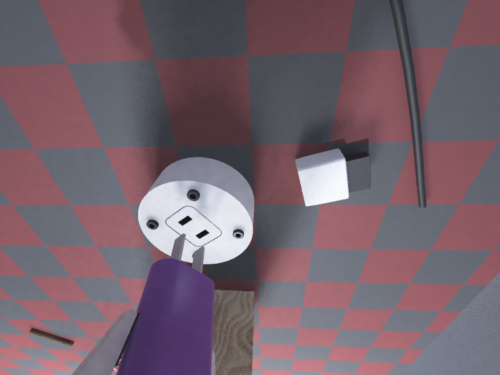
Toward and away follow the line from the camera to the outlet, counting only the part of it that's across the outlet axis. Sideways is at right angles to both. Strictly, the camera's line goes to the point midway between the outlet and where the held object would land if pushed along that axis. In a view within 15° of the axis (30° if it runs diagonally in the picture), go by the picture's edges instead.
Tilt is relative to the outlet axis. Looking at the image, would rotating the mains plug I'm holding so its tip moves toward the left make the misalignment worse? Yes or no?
Yes
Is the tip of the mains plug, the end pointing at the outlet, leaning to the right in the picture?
No
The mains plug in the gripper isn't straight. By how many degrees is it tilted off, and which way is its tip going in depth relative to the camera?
4°, tip away from the camera
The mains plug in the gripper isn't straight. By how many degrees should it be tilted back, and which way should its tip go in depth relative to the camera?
4°, tip toward the camera
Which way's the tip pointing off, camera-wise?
Away from the camera.
